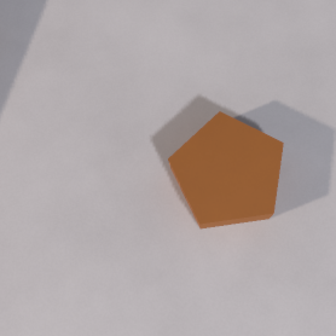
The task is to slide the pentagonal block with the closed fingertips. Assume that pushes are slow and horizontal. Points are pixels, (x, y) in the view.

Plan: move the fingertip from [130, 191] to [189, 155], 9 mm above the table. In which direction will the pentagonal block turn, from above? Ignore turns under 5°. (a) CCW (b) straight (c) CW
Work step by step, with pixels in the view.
In the view, it goes mostly right.
The center of mass is at [228, 173].
The push's line passes above the center of mass.
Pushing right, above the center of mass, turns it clockwise.
Answer: c
